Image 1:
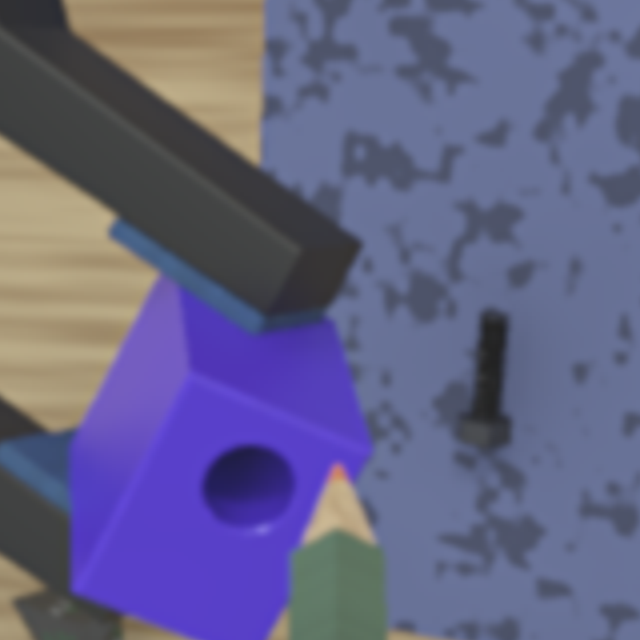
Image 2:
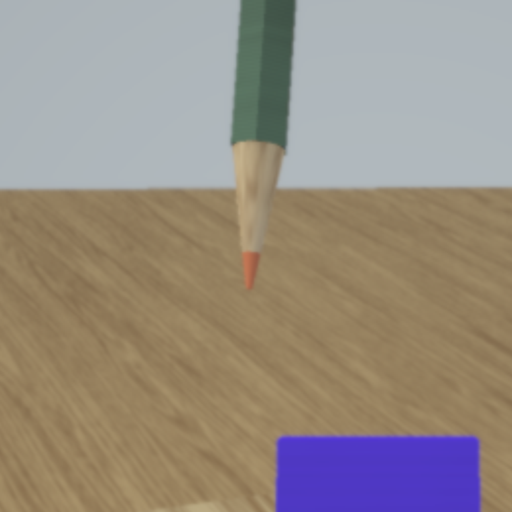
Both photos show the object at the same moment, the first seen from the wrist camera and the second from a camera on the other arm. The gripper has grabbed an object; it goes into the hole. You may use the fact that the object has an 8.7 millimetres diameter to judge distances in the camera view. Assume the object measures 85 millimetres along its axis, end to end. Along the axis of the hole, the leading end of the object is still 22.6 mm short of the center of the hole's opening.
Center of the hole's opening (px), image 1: x=249, y=488
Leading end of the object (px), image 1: x=338, y=469
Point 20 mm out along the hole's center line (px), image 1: x=265, y=581
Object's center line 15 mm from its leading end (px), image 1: x=338, y=546
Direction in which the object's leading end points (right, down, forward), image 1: [-0.01, -0.39, 0.92]
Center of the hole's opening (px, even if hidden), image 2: x=344, y=448
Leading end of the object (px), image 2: x=249, y=288
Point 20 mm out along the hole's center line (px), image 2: x=345, y=306
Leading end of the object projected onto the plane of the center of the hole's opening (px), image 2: x=245, y=448
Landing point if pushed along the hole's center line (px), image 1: x=313, y=372
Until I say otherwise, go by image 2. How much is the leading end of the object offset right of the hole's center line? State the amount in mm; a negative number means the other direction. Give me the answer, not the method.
-13.5
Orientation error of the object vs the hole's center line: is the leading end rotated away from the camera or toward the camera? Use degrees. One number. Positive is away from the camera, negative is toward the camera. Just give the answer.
5
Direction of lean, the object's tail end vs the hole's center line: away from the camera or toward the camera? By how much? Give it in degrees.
5° toward
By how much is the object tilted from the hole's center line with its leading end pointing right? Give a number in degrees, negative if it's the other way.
-3
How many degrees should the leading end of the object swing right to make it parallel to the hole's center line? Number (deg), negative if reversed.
3
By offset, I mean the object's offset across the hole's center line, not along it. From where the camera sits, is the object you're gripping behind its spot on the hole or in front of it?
Behind
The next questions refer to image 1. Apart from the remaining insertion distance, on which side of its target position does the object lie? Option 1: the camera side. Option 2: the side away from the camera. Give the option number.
1
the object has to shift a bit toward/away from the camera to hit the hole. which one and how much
away, 10.6 mm
